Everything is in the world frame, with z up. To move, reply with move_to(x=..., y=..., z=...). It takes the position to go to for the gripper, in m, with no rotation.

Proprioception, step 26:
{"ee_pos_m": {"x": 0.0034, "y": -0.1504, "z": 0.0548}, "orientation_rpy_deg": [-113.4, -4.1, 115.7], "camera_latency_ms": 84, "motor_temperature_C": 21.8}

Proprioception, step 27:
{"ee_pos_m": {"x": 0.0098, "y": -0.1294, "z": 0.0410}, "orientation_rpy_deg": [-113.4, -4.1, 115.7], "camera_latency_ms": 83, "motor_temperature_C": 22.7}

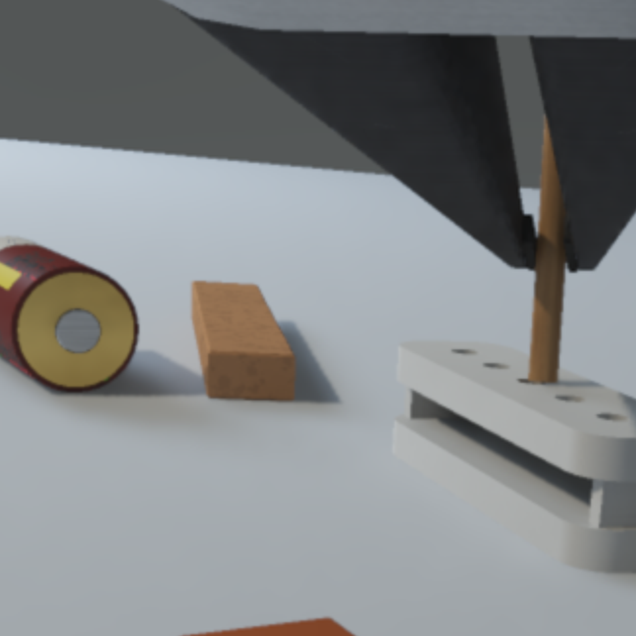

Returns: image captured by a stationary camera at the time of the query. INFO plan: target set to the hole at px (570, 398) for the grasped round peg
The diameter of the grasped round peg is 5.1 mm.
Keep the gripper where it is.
move_to(x=0.0098, y=-0.1294, z=0.0410)

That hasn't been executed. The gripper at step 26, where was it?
{"x": 0.0034, "y": -0.1504, "z": 0.0548}
